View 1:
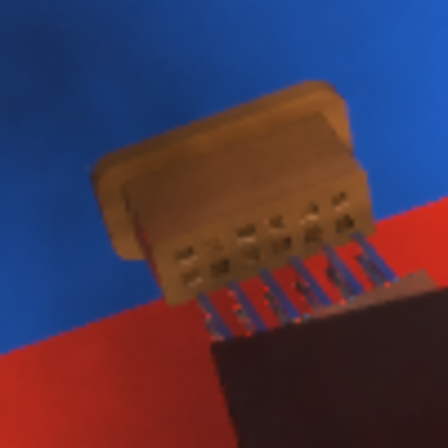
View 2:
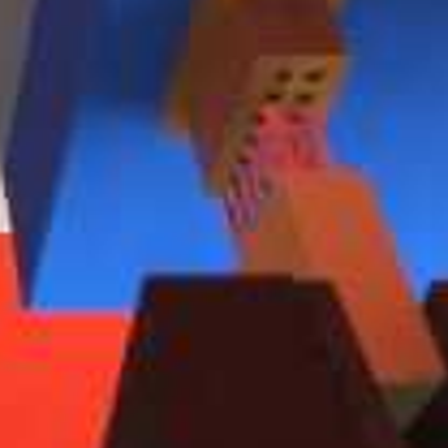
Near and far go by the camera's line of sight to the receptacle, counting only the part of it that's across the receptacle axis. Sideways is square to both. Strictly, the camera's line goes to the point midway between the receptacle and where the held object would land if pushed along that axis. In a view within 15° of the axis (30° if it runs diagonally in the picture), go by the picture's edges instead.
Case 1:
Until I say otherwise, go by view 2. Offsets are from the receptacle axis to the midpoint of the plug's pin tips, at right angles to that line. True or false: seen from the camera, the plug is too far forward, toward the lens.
True

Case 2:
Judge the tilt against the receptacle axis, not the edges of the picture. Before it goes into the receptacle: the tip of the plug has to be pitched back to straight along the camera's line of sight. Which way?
Away from the lens

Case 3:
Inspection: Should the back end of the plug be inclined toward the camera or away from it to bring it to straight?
The back end should be inclined 3° toward the camera.

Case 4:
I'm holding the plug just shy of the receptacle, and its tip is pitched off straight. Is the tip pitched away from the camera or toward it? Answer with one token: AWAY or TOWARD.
TOWARD

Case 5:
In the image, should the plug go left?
No

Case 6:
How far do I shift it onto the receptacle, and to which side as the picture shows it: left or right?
1.5 mm to the right

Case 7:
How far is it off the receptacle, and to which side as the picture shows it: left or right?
1.5 mm to the left
